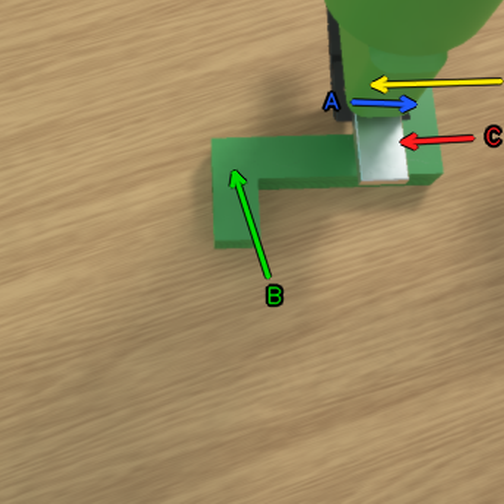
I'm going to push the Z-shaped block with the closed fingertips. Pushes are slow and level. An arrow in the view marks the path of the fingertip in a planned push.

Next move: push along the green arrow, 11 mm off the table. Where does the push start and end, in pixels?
From (268, 276) to (234, 172)

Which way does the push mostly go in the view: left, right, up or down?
up

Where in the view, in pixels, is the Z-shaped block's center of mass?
(322, 162)

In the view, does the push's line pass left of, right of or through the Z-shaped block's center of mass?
Left of it

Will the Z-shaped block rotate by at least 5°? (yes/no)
yes
